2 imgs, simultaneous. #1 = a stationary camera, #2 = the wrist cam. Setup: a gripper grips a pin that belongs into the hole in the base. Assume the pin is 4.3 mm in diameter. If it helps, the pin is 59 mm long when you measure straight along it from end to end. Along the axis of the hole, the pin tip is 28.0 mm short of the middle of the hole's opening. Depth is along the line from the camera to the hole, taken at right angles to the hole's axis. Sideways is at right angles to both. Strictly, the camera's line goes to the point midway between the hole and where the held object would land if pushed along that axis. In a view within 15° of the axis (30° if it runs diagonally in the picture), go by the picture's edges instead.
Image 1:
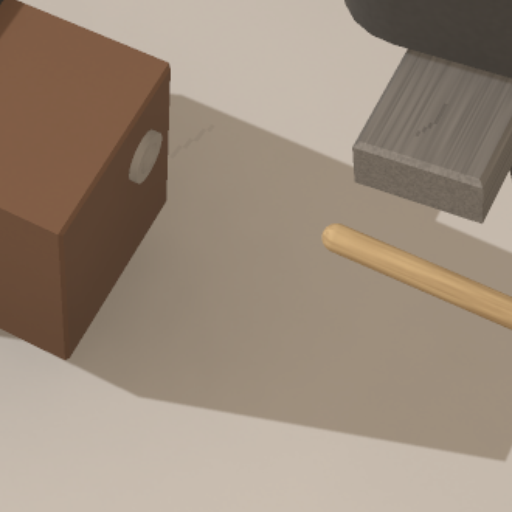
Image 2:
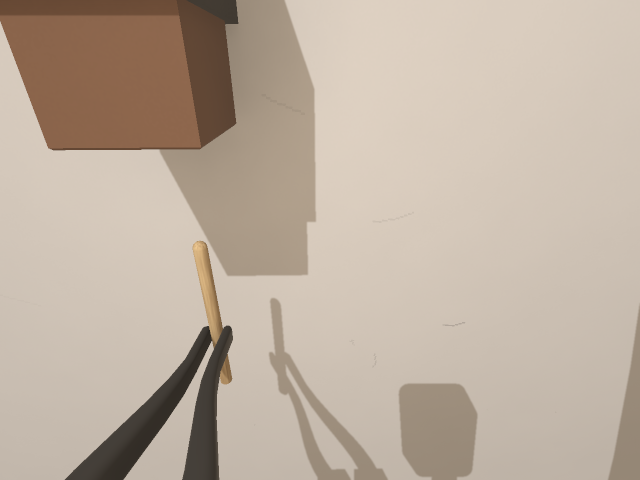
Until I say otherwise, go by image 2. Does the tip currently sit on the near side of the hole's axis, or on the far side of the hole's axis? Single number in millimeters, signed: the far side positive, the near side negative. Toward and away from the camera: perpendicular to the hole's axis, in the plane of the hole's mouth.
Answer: -0.1
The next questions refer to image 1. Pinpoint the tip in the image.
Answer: (323, 232)
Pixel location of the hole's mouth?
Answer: (149, 158)
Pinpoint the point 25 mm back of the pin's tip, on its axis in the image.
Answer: (490, 304)
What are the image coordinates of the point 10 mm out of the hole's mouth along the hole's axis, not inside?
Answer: (209, 184)
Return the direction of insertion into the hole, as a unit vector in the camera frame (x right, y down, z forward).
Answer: [-0.85, -0.37, 0.37]
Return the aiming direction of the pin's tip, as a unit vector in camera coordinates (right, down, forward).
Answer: [-0.85, -0.37, 0.37]
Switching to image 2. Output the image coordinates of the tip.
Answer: (198, 241)
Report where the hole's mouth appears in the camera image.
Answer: (178, 145)
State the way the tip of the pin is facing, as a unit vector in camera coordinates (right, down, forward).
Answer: [-0.01, -0.89, -0.46]
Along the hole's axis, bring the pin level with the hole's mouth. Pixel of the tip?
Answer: (180, 145)
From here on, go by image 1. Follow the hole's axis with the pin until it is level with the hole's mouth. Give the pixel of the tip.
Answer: (150, 156)
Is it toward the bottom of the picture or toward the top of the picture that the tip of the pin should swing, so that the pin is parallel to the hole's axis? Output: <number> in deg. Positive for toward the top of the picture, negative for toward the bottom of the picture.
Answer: 0
